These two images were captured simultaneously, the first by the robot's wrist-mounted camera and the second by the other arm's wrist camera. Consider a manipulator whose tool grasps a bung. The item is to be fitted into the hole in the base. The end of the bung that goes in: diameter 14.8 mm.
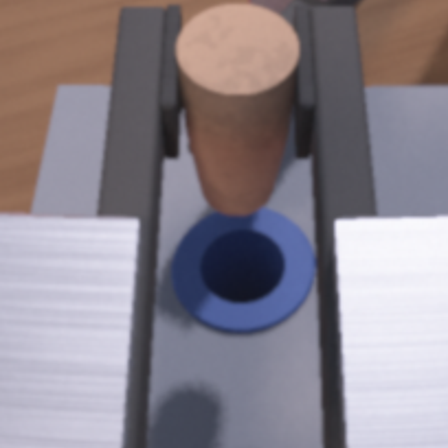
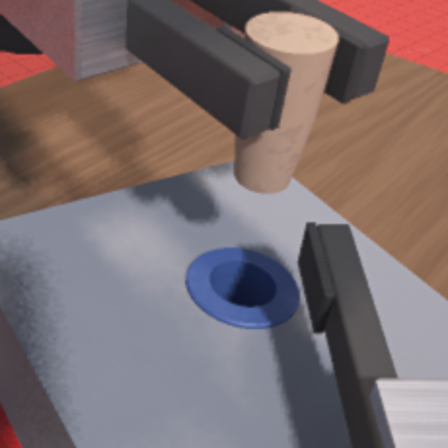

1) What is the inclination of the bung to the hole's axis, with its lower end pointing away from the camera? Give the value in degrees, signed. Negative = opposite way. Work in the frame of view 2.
5

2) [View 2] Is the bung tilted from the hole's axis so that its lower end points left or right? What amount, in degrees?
1° right
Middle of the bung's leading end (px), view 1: (237, 185)
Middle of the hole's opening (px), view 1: (242, 265)
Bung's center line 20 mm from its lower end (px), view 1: (237, 104)
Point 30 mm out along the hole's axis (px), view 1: (230, 177)
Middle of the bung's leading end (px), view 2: (261, 176)
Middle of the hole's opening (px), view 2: (242, 283)
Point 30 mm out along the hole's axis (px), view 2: (269, 172)
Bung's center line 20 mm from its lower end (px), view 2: (279, 90)
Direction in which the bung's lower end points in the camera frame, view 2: [-0.02, 0.79, 0.62]
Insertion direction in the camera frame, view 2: [-0.06, 0.83, 0.56]
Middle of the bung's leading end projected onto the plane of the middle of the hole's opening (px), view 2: (237, 282)
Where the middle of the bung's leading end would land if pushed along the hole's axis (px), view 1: (248, 269)

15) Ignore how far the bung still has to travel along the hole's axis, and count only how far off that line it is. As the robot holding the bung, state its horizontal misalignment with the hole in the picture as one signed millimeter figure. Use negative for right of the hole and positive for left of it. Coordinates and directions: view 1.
-0.9 mm

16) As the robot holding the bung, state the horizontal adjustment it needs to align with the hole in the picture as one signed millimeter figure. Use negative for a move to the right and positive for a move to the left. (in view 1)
+0.9 mm

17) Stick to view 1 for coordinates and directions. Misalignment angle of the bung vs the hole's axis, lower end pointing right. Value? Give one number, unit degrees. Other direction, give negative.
-4
